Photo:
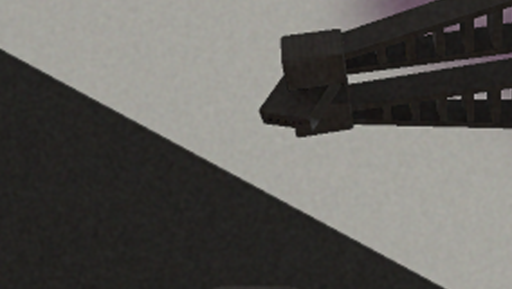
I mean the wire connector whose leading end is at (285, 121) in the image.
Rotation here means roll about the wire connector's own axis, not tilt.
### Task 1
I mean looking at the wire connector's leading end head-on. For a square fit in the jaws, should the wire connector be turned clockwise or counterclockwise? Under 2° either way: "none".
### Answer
clockwise
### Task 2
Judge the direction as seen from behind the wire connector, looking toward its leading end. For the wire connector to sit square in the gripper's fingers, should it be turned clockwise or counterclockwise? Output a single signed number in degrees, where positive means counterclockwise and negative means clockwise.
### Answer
8
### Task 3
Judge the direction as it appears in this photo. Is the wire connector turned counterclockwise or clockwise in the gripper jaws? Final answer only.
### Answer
counterclockwise
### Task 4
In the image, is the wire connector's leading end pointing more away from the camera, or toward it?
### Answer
toward
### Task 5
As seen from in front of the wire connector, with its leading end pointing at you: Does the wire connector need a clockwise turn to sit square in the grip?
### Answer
yes
